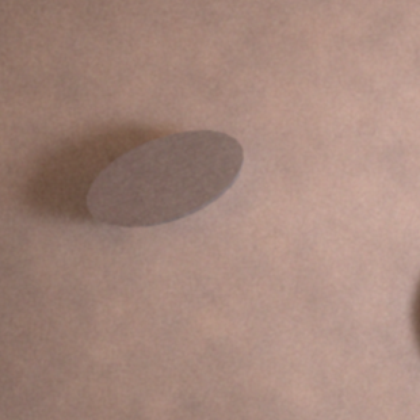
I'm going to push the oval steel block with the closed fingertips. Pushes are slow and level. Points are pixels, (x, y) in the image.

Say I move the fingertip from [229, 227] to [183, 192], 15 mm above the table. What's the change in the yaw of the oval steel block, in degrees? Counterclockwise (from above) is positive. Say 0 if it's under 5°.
0
